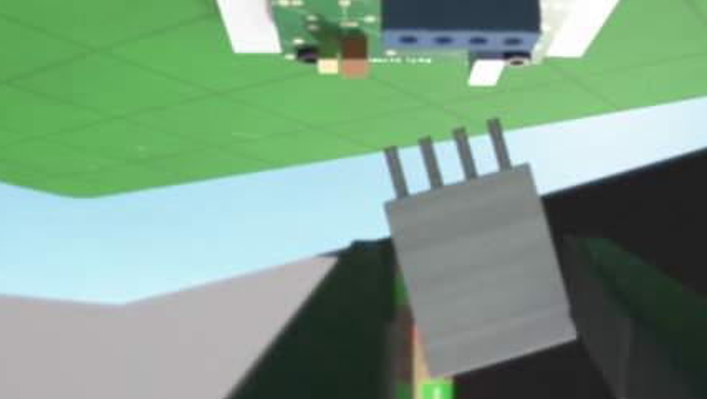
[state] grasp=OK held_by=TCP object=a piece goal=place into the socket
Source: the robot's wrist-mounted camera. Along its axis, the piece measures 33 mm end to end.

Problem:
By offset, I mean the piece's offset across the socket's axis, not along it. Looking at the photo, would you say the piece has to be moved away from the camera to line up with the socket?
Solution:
No

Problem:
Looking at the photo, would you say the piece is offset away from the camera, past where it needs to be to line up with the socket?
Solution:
Yes

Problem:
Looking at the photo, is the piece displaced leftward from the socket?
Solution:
Yes

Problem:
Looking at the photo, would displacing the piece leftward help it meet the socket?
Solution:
No

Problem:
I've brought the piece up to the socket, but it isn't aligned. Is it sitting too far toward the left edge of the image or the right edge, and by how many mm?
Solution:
The left edge, 3 mm

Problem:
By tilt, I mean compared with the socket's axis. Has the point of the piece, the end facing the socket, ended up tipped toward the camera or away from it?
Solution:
Toward the camera

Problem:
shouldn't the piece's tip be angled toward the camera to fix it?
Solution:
no

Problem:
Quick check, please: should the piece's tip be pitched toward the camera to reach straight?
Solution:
No

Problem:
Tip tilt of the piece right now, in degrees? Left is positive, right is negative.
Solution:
+14°

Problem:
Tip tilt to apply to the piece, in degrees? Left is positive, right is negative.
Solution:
-14°

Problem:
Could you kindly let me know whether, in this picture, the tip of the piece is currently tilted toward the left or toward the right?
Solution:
The tip is tilted toward the left.
